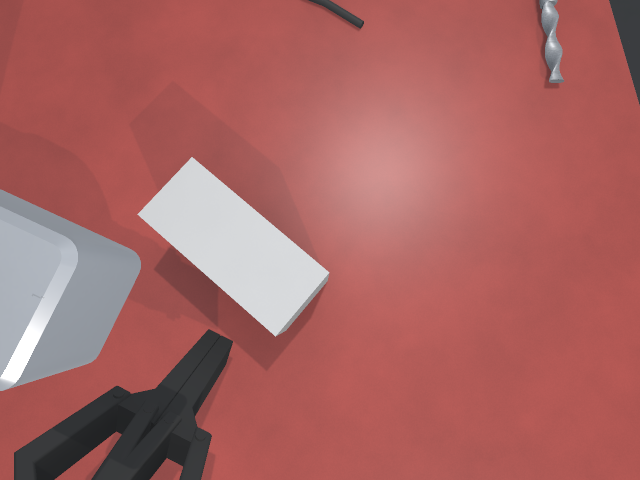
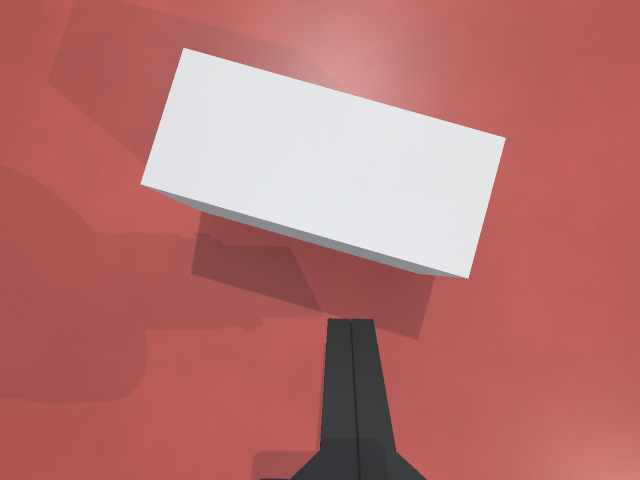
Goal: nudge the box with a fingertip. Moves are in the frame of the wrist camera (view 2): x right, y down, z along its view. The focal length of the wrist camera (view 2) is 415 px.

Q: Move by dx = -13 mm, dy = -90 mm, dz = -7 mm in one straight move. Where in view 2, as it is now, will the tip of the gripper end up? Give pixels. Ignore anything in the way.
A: [312, 74]

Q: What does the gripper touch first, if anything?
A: The box

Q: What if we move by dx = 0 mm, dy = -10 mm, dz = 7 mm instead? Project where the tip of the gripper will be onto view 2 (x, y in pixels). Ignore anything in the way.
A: [347, 308]
